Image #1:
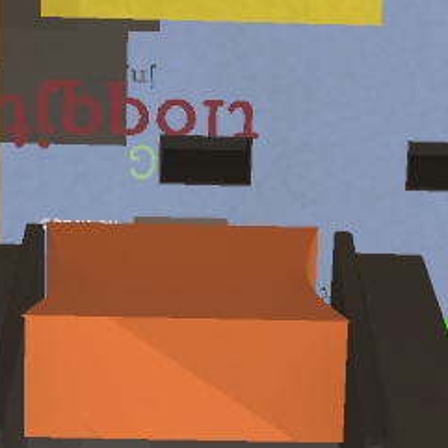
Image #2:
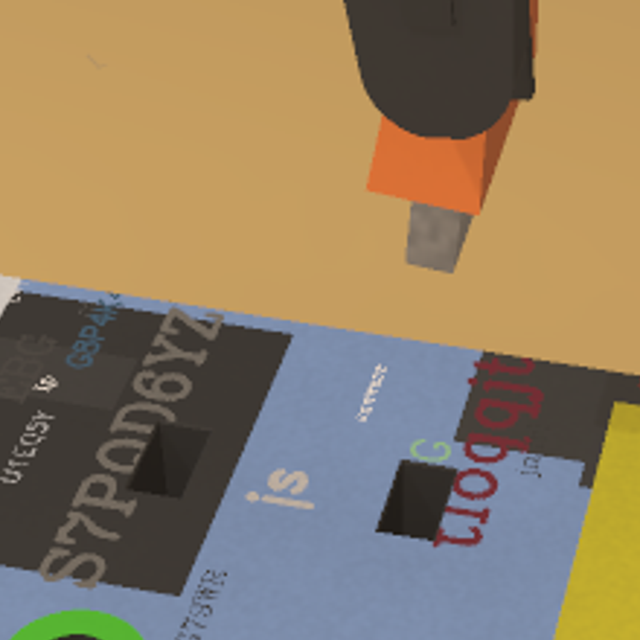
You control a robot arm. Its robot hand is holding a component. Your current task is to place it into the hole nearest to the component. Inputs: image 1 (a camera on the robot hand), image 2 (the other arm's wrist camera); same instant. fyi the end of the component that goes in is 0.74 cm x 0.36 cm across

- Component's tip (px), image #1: [180, 237]
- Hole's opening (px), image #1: [205, 160]
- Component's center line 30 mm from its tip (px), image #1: [184, 358]
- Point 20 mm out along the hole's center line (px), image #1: [205, 232]
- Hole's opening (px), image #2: [417, 499]
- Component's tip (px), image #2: [440, 239]
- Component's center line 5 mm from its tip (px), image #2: [447, 184]
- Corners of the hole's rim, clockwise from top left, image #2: [402, 461], [455, 469], [433, 539], [378, 530]
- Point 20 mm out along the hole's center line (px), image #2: [418, 303]
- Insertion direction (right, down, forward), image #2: [-0.03, 0.71, 0.70]
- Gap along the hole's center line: 24.6 mm
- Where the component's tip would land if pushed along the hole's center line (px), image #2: [437, 484]
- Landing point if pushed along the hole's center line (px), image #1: [183, 148]
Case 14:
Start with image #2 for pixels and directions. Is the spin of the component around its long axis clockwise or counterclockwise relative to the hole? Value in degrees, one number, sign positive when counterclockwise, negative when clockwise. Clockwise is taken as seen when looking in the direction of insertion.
0.0
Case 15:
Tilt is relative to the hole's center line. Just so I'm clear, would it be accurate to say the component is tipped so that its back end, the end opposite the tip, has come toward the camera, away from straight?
Yes
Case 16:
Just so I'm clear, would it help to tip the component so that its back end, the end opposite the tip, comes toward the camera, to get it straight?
No
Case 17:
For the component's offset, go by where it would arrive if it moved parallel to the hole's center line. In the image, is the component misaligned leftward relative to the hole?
No
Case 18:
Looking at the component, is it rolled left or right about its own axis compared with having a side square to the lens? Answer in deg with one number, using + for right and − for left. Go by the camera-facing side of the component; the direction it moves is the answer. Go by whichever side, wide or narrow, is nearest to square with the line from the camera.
-8.5
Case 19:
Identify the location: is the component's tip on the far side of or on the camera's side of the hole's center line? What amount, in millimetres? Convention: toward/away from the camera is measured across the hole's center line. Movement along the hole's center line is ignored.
Far side, 1.8 mm
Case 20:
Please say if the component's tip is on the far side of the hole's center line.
Yes
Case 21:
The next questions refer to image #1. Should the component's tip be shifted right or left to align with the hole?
Right
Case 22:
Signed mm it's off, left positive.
2.1 mm
